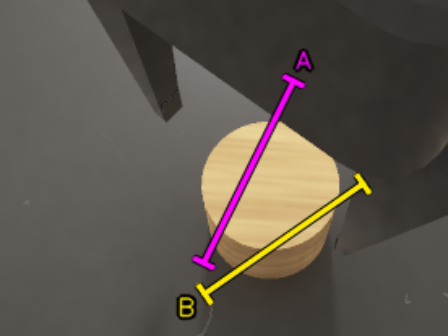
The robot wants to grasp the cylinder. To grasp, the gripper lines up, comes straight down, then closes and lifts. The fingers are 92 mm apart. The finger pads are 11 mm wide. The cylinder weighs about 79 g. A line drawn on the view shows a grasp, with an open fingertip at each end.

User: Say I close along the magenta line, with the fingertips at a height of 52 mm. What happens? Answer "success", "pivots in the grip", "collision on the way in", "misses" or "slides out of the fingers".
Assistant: misses
